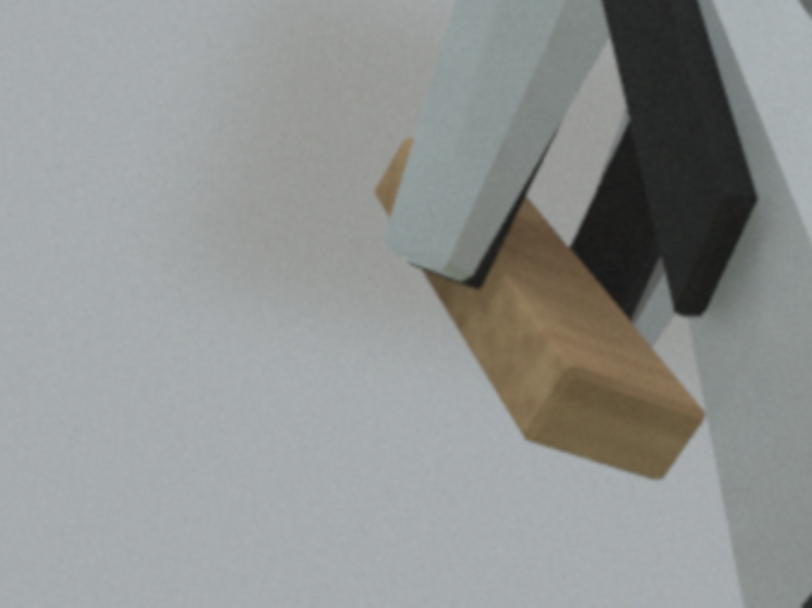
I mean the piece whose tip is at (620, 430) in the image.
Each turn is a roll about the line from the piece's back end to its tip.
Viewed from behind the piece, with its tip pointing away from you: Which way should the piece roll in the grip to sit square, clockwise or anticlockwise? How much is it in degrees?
anticlockwise, 10 deg
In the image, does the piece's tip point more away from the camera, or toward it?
toward
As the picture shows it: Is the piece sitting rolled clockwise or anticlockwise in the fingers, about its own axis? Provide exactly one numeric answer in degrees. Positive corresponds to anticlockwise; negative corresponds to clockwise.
10
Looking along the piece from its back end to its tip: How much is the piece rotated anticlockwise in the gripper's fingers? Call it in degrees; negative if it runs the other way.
-10
